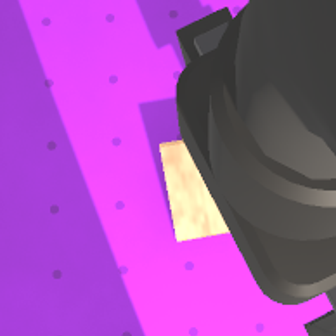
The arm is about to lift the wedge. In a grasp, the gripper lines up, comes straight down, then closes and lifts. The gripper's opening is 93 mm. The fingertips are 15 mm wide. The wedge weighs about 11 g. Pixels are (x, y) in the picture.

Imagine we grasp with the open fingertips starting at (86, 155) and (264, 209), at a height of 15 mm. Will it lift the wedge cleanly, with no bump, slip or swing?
No.
